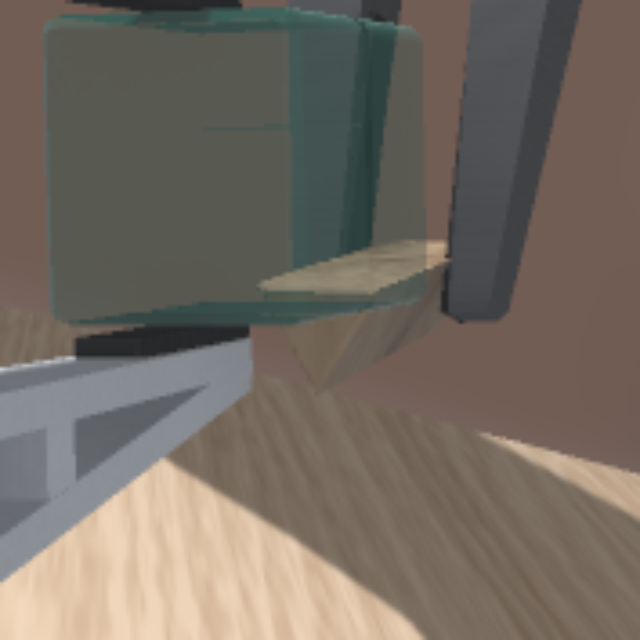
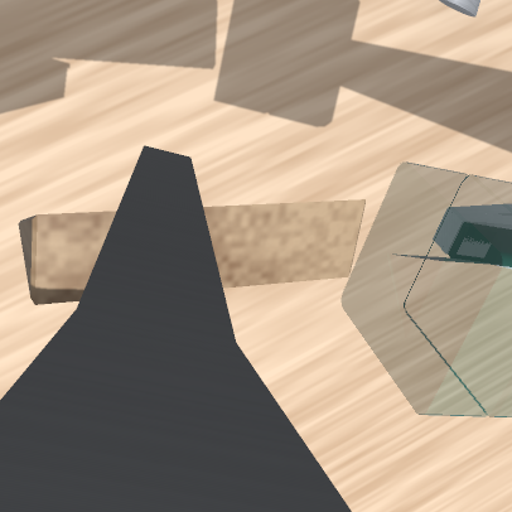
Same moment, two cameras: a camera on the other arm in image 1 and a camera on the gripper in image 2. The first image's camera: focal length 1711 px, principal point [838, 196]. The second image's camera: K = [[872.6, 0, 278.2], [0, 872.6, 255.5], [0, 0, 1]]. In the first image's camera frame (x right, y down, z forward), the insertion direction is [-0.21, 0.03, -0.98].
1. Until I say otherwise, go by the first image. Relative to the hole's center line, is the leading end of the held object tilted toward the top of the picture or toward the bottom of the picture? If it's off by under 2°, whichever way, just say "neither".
Down

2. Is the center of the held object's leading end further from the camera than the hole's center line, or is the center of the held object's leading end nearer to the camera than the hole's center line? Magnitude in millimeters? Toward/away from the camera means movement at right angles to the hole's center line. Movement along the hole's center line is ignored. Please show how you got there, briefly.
The first image: leading end at [316, 323], hole at [308, 166]
The second image: leading end at [347, 227], hole at [411, 283]
Let g be the gap along the axis, d the offset away from the first image's camera, and s the offset downward in the first image
s ≈ 15.6 mm
In the first image it looks 0.4 mm out along the axis: 0.49 g - 0.87 d + 0.08 s = 0.4
In the second image it looks 10.2 mm out along the axis: 0.8 g + 0.34 d + 0.49 s = 10.2
Solving: g = 2.2 mm, d = 2.2 mm
Answer: 2.2 mm further

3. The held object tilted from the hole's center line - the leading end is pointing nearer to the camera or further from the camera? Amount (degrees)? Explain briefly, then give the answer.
Leading end at [316, 323]
30 mm back along its center line: [402, 286]
If it were straight, that would be at [445, 298]
The difference has a component of 39.9 px further from the camera
At about 7.84 px/mm, that's 39.9 / 7.84 = 5.1 mm
Its tail end leans asin(5.1 / 30) = 10° that way, so its leading end points nearer to the camera
Answer: 10° nearer

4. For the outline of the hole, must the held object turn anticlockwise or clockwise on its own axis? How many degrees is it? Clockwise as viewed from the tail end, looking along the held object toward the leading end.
3° clockwise

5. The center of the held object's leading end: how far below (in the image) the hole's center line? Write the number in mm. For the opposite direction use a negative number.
15.6

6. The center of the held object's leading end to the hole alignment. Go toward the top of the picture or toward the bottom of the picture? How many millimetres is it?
15.6 mm up
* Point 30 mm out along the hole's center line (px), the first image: [440, 164]
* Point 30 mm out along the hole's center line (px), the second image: [207, 259]
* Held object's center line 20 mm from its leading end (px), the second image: [221, 235]
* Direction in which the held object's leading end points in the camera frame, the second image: [0.90, -0.07, 0.42]
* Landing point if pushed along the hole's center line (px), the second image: [360, 229]
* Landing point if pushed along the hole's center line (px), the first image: [305, 325]
